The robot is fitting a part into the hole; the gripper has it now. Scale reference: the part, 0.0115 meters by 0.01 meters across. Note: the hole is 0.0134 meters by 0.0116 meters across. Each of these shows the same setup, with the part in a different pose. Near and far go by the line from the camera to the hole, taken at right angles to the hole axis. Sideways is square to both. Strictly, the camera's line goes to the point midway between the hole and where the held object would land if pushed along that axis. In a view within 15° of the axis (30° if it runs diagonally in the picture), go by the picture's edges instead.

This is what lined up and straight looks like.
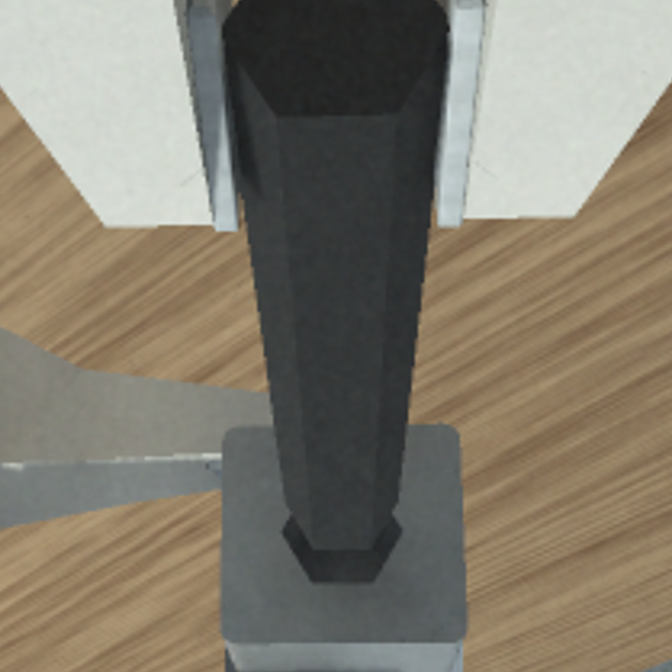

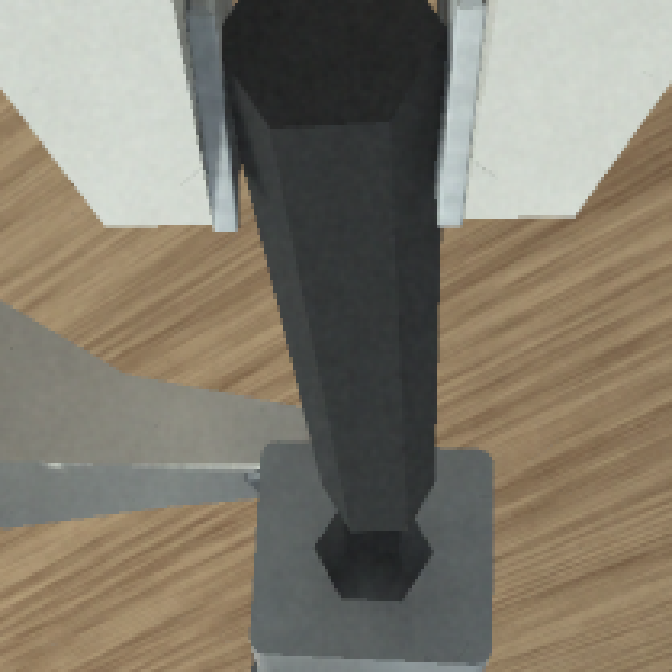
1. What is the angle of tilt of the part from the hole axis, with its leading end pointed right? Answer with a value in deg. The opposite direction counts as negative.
+3
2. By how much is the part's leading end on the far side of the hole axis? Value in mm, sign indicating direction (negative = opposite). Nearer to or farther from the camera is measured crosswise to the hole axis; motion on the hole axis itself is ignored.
+2.9
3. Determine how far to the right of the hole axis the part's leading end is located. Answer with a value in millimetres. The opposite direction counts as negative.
0.0
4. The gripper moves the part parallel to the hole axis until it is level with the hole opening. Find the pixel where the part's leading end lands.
[375, 524]

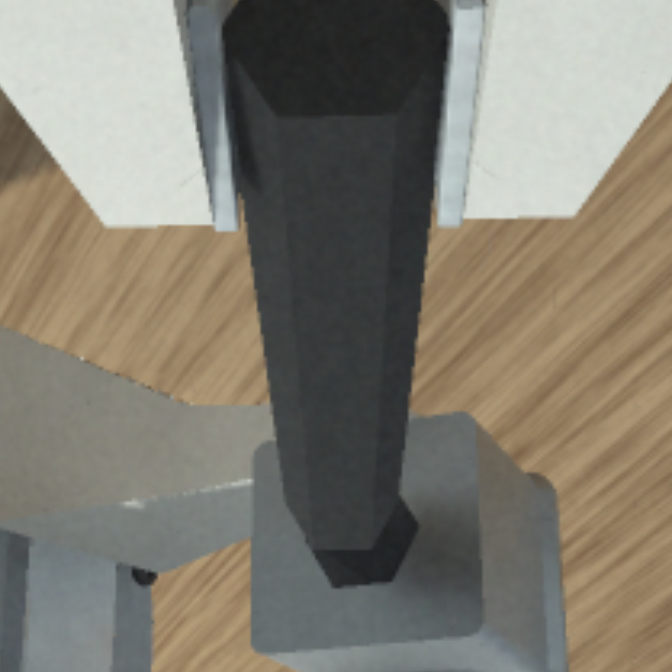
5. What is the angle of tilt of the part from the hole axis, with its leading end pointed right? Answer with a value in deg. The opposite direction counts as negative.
-22
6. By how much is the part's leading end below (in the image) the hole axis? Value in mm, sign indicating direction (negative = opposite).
-0.3
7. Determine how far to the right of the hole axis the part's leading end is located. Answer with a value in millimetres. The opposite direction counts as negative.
+1.8
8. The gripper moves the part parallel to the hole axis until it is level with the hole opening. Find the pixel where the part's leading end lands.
[376, 528]

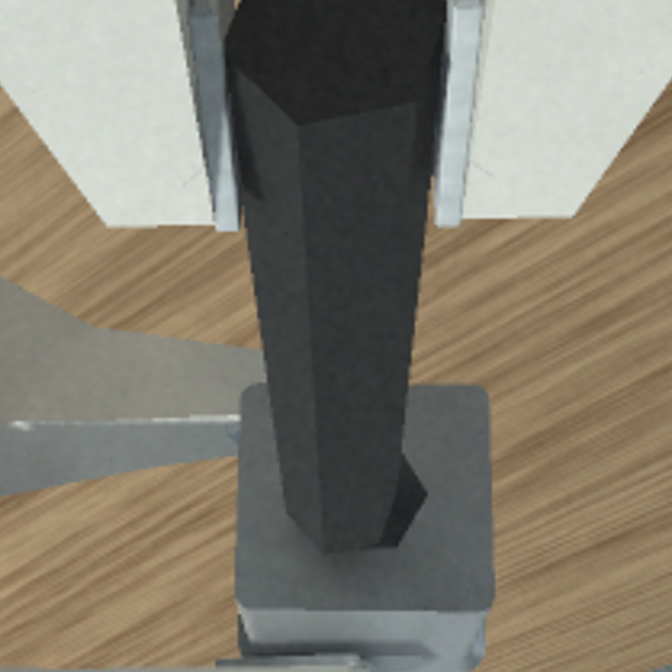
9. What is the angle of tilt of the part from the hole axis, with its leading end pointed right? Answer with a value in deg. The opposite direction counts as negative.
0
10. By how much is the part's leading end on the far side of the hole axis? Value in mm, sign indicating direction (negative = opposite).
-1.8
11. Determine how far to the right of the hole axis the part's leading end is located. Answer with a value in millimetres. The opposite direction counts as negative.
-2.3
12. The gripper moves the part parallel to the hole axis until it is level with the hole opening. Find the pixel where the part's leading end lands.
[341, 510]

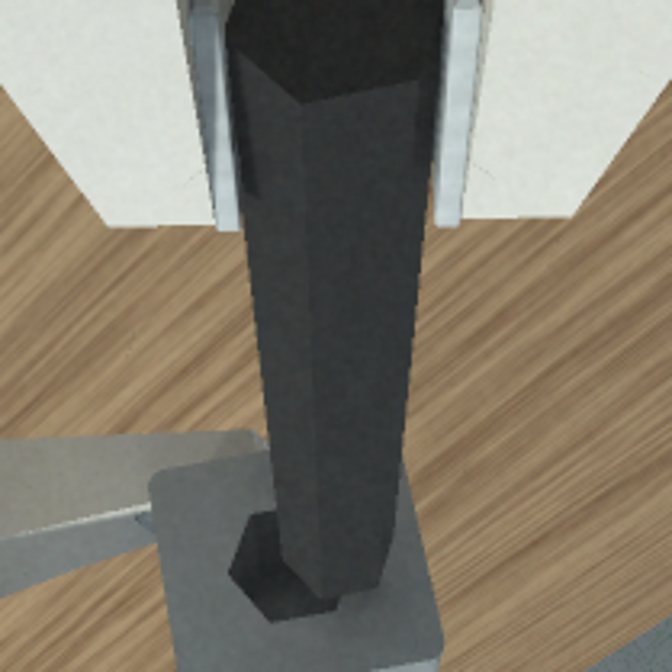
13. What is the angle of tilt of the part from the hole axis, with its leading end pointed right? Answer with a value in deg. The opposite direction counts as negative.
0
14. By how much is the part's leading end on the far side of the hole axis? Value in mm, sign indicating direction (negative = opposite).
+1.1
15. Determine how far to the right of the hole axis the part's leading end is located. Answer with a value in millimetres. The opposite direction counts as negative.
+4.7
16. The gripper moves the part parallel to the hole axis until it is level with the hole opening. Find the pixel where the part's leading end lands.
[338, 548]

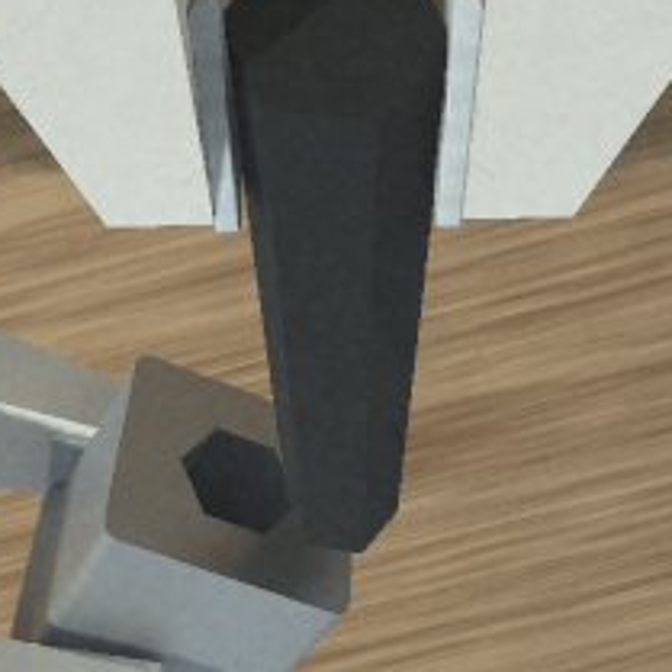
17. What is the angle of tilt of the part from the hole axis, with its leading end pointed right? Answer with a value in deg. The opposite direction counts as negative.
+12
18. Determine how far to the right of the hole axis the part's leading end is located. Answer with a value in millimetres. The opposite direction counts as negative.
+9.6
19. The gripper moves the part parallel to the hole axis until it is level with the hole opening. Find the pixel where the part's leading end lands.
[324, 523]

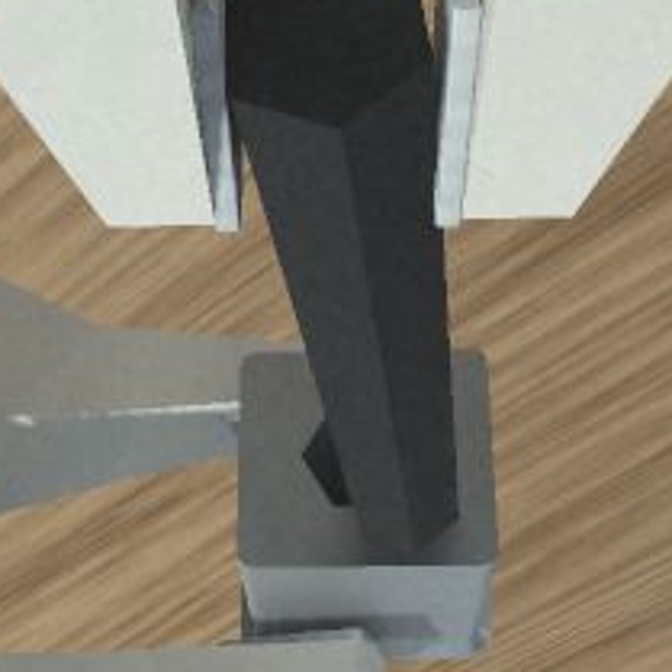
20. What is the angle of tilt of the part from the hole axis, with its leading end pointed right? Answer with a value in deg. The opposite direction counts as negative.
+4
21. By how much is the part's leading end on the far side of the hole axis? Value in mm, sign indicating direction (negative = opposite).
-5.5
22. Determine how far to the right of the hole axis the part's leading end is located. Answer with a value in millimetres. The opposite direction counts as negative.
+4.3
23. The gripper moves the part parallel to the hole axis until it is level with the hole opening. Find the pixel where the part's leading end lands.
[405, 505]

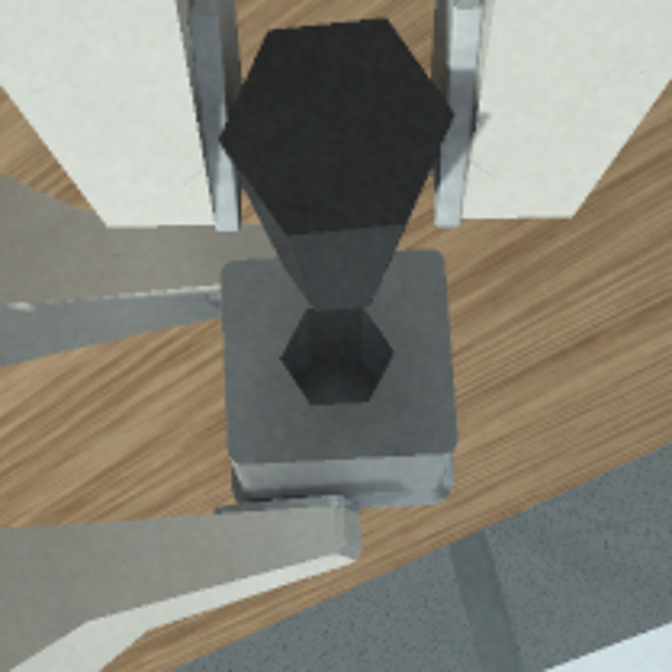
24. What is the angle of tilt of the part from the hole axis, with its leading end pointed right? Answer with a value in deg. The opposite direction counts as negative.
0
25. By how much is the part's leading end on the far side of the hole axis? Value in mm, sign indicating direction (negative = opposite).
+5.3
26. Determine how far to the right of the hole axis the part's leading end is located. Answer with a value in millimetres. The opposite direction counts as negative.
+0.3
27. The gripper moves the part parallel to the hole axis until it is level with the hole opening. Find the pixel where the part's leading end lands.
[338, 311]
